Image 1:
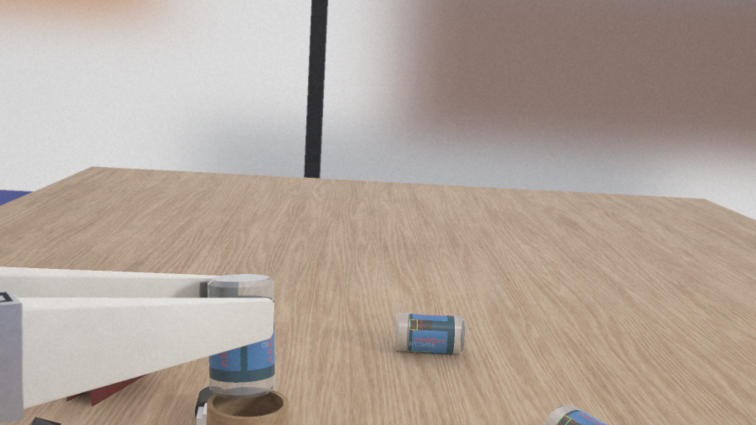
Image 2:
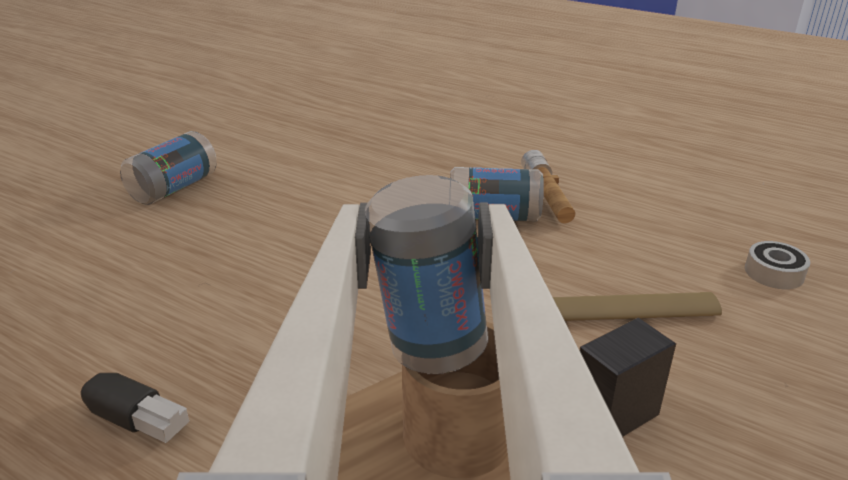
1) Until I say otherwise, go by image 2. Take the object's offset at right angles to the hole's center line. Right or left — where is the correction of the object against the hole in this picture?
Right
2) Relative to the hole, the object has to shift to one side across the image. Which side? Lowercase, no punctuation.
right
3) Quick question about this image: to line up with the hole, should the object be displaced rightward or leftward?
It should be displaced rightward.
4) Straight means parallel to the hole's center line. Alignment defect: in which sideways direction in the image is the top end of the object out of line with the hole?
Left
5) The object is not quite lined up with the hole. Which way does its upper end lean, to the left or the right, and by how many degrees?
To the left, 7.7°
